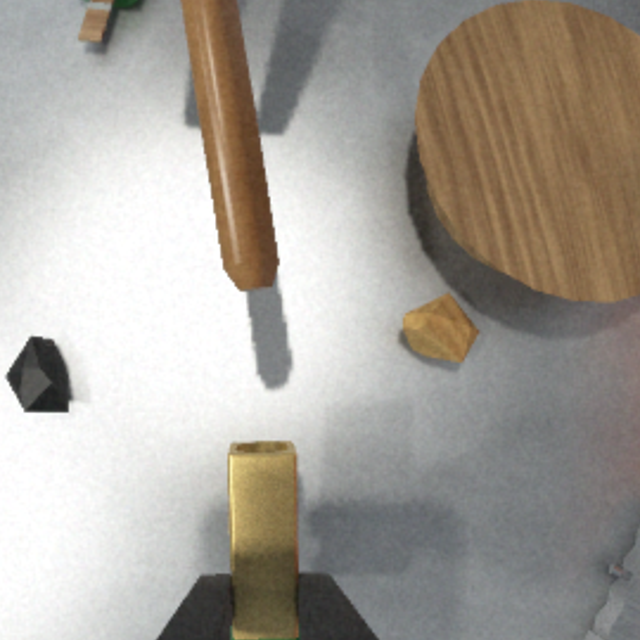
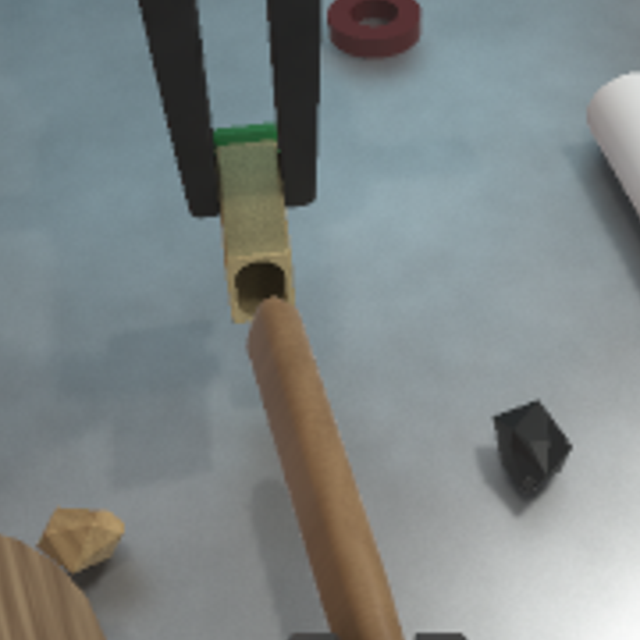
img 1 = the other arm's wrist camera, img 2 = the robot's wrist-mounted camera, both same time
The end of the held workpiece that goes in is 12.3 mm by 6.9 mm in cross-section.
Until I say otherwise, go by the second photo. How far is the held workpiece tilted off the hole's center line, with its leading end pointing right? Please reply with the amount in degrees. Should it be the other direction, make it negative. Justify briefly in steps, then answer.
Leading end at [267, 313]
50 mm back along its center line: [344, 559]
If it were straight, that would be at [296, 567]
The difference has a component of 48.4 px right
At about 7.1 px/mm, that's 48.4 / 7.1 = 6.8 mm
Its tail end leans asin(6.8 / 50) = 8° that way, so its leading end points left
So: -8
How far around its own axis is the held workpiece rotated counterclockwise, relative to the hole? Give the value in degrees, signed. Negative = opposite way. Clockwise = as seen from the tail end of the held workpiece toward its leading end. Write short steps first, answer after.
Across its leading end, its midline runs from [255, 312] to [278, 314]
Matched to the hole, that would run from [255, 316] to [279, 310]
So it's rolled about 25° clockwise
So: -25
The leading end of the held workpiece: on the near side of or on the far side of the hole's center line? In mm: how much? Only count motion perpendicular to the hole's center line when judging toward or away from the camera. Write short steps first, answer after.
The second photo: leading end at [267, 313], hole at [261, 289]
The first photo: leading end at [255, 289], hole at [262, 447]
Let g be the gap along the axis, d the offset away from the second photo's camera, and s the offset to the right in the second photo
s ≈ 0.6 mm
In the second photo it looks 4.1 mm out along the axis: 0.7 g + 0.71 d = 4.1
In the first photo it looks 25.6 mm out along the axis: 0.99 g + 0.14 d = 25.6
Solving: g = 29.1 mm, d = -22.9 mm
So: near side, 22.9 mm
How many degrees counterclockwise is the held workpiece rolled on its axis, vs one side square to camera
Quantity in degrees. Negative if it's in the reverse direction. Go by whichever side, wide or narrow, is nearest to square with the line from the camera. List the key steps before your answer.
Across its leading end, its midline runs from [255, 312] to [278, 314]
Square to the camera, that would run from [255, 317] to [279, 309]
So it's rolled about 33° clockwise
So: -33
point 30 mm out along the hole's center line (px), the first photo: [259, 291]
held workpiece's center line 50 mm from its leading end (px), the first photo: [210, 7]
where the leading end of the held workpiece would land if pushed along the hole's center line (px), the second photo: [255, 201]
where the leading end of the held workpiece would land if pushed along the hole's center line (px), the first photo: [258, 466]
